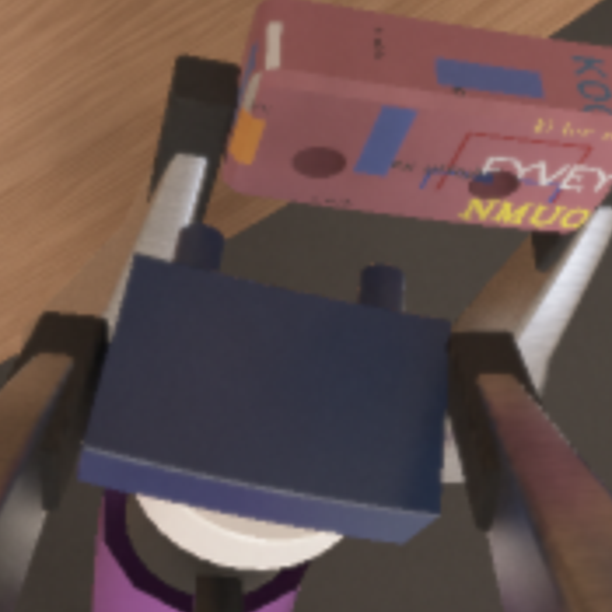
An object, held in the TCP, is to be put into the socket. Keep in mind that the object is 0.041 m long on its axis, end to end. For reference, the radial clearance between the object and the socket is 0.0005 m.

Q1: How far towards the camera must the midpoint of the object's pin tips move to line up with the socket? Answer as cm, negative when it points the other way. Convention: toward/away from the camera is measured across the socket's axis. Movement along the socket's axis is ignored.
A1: +0.6
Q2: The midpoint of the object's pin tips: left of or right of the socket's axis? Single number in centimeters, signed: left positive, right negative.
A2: +1.8
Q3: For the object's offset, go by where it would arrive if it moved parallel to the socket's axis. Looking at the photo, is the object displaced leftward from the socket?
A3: Yes
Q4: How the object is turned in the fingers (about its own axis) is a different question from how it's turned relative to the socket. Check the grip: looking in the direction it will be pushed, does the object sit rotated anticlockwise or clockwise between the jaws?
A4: It sits rotated clockwise between the jaws.
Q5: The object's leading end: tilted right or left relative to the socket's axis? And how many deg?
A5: 5° right
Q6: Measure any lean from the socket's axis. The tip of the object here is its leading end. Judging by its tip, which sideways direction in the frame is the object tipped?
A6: Right
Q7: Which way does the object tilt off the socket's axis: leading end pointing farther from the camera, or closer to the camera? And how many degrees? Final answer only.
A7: 1° farther
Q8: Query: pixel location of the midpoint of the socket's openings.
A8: (408, 175)
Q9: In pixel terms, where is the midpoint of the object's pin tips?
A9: (293, 254)
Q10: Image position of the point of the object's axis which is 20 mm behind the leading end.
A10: (275, 369)
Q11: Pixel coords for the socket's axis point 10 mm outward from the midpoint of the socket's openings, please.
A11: (411, 229)
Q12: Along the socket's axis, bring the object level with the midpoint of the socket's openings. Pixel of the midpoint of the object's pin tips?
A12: (295, 198)
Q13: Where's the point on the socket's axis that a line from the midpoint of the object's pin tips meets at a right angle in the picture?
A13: (411, 231)
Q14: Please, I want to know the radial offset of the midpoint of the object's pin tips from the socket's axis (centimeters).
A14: 1.9
